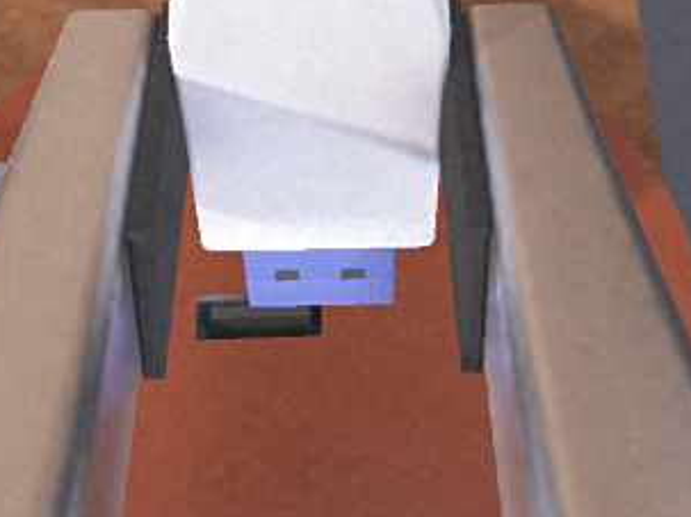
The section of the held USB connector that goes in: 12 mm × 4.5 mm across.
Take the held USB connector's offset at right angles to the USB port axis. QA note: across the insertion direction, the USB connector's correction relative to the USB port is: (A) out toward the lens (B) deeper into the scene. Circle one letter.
B

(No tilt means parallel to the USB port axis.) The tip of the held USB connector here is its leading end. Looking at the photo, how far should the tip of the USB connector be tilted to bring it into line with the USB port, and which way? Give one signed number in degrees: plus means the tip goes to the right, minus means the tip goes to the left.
2.1°

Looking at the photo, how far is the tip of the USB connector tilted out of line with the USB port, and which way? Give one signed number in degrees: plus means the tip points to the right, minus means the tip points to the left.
-2.1°

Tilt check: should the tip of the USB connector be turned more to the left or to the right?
right

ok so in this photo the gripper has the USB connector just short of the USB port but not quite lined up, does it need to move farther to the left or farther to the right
farther to the left

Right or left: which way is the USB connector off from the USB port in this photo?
It's off to the right.
